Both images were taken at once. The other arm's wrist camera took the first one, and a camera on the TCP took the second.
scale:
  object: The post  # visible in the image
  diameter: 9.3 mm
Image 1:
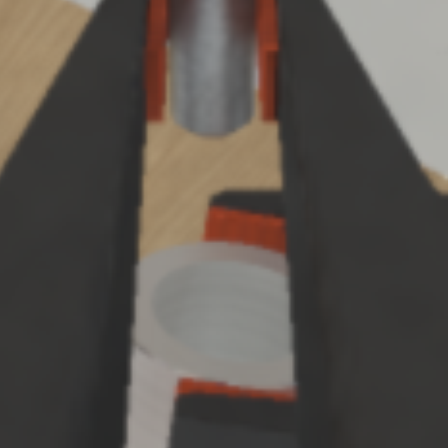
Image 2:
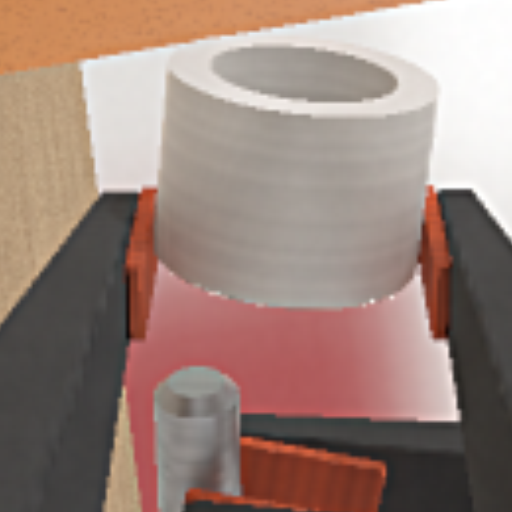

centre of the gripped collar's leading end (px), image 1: [236, 309]
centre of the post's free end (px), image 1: [212, 122]
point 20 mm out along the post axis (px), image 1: [212, 268]
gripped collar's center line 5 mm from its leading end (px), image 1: [230, 347]
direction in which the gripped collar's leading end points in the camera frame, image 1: [0.13, -0.91, -0.38]
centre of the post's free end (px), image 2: [196, 381]
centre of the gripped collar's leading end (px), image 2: [284, 255]
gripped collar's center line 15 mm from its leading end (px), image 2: [299, 116]
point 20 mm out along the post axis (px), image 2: [190, 218]
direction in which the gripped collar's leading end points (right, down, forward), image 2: [-0.11, 0.94, 0.33]
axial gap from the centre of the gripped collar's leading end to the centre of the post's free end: 18 mm
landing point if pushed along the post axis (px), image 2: [285, 399]
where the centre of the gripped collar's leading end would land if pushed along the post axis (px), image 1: [237, 177]
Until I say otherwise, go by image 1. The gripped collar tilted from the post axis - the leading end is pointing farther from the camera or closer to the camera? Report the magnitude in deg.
farther, 5°
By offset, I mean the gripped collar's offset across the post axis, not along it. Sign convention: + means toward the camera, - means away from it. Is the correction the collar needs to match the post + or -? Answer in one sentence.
The correction is -.
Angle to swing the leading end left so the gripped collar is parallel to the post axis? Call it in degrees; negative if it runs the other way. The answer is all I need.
7
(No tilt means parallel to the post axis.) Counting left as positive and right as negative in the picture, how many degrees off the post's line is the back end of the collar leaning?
7°
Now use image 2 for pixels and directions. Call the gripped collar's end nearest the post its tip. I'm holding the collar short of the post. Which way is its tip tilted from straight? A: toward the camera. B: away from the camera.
A
